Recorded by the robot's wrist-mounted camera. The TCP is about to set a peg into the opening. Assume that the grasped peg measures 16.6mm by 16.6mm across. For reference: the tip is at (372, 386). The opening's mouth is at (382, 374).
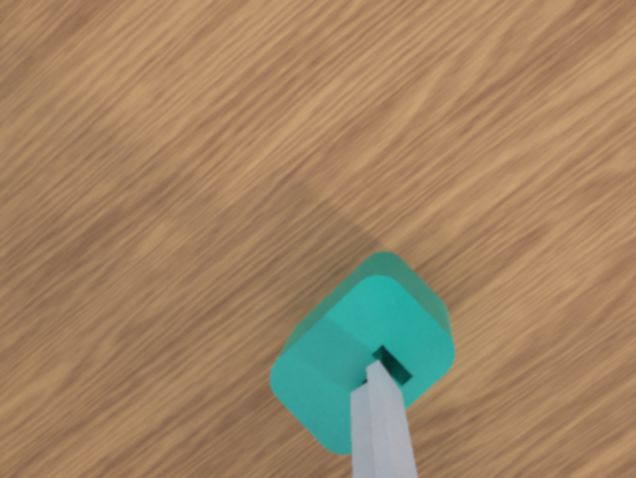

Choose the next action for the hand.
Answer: Tilt the peg's back end 9 deg to the left and 4 deg toward the viewer, pivoting on its tip. Roll it 12 deg anticlockwise, as seen from its back end. Shift the peg 3.3 mm to the right and 4.3 mm toward the viewer. Then guide it straight in.
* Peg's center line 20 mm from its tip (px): (375, 423)
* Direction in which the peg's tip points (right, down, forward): [-0.06, -0.15, 0.99]
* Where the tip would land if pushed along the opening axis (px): (372, 383)
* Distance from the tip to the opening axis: 5.4 mm
